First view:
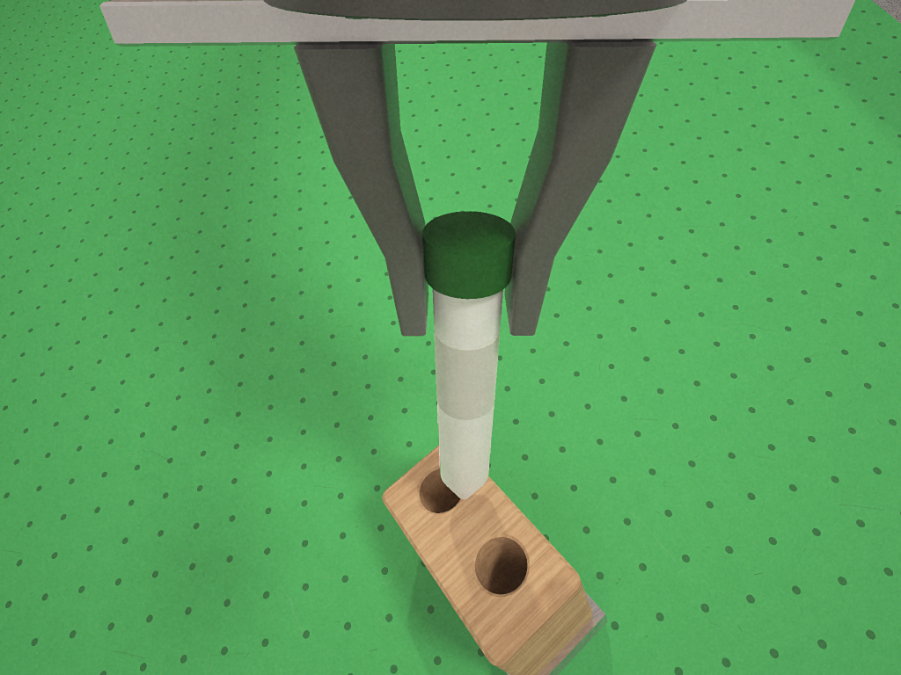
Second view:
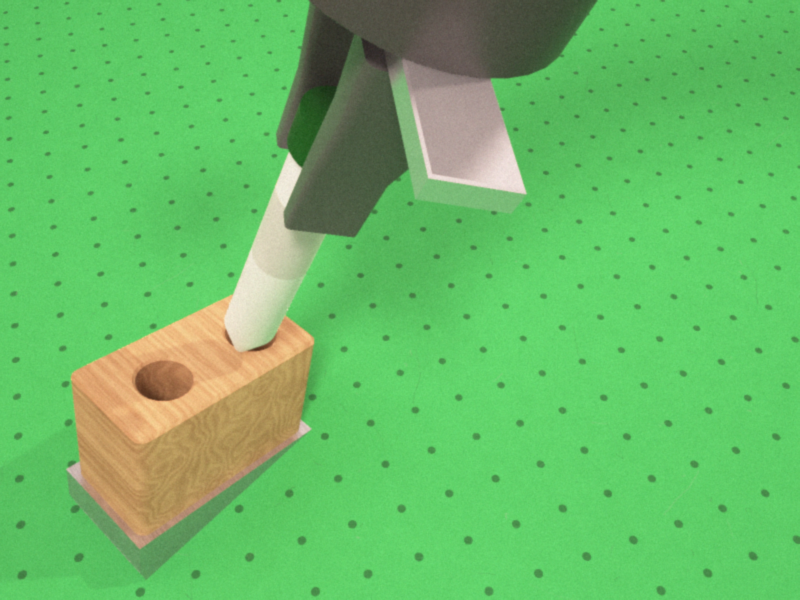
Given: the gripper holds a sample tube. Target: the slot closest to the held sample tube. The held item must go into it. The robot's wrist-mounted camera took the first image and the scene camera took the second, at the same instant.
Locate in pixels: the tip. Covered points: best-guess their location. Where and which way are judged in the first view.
[463, 494]

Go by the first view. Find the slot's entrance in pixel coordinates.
[440, 489]

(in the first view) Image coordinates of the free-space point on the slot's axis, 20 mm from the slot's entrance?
[423, 467]

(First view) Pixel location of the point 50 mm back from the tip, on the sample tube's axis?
[465, 409]

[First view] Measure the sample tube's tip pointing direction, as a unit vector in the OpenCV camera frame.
[0.01, 0.76, 0.65]

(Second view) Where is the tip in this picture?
[240, 346]

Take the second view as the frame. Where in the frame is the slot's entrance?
[251, 331]

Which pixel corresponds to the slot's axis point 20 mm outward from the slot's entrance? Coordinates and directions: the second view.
[255, 289]

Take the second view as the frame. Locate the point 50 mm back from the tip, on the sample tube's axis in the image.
[276, 265]

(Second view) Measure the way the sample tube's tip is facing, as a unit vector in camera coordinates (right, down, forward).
[-0.38, 0.54, 0.76]

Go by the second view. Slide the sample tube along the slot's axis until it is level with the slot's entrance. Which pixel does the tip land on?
[240, 352]

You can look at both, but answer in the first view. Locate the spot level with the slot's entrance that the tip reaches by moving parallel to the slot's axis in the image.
[465, 497]

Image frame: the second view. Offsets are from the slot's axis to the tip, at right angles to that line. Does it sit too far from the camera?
No.

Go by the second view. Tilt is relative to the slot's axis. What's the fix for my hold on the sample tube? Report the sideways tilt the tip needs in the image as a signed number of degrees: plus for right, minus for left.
10°

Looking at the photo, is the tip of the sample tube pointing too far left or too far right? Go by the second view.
It's pointing too far left.

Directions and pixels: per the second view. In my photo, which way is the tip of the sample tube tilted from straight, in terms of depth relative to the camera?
Away from the camera

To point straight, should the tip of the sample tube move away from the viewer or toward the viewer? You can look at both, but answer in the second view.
toward

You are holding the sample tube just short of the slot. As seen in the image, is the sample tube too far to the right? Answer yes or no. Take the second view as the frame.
No

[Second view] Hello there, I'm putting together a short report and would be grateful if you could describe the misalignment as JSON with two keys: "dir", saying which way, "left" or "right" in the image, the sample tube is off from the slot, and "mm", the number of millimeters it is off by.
{"dir": "left", "mm": 3}

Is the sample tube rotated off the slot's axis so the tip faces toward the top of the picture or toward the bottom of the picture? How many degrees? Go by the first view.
down, 8°

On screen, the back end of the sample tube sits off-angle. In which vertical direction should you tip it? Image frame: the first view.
Down
